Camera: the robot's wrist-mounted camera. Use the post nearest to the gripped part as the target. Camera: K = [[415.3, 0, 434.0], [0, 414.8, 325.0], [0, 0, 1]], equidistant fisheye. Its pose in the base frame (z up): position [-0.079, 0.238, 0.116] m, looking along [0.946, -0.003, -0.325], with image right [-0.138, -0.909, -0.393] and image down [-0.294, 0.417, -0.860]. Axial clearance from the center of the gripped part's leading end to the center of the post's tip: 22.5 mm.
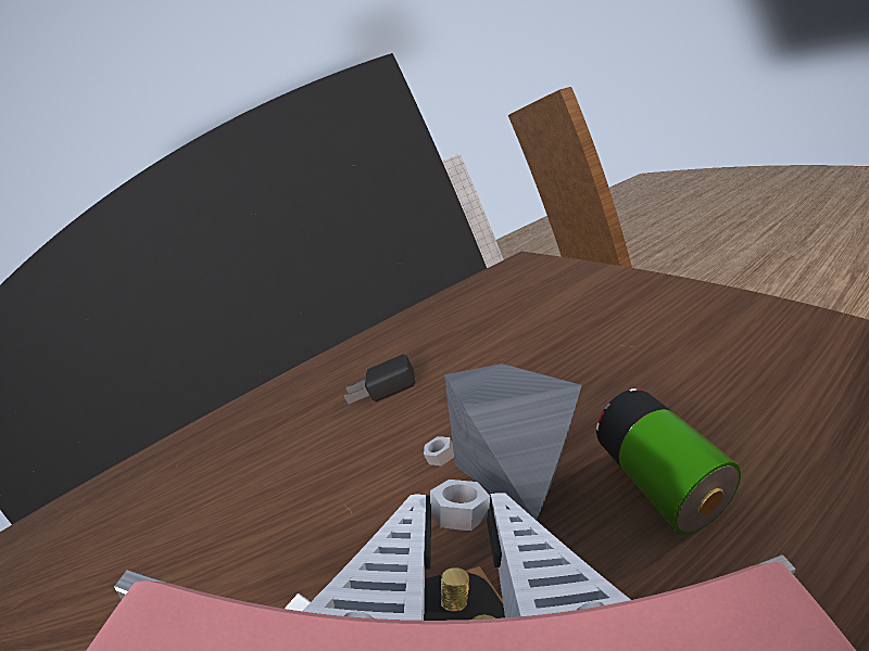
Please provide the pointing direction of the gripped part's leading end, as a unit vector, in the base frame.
[-0.13, 0.43, -0.89]
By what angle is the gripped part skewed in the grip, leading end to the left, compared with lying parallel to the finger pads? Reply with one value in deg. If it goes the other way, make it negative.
1
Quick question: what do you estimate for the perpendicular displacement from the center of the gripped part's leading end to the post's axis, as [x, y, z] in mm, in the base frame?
[-0.5, 0.2, 0.1]
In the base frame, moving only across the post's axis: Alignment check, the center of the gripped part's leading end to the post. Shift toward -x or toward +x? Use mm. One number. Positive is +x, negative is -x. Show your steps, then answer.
Move to the right ≈ -0.1 mm, along [-0.21, -0.90, -0.39]
Move further from the camera ≈ -0.6 mm, along [0.97, -0.16, -0.17]
x: -0.1 × -0.21 + -0.6 × 0.97 = -0.6 mm
Final answer: -0.6
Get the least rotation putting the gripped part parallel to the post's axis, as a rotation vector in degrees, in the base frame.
[-1, -2, -1]
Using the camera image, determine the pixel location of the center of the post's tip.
[455, 576]
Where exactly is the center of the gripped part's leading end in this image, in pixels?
[458, 515]
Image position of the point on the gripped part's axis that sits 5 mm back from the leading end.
[459, 499]
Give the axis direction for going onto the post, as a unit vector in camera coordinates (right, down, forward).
[-0.01, 0.98, 0.21]
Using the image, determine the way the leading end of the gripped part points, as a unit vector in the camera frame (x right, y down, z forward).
[-0.02, 0.99, 0.17]
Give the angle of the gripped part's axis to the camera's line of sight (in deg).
54
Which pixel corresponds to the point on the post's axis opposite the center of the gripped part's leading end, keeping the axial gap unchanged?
[458, 516]
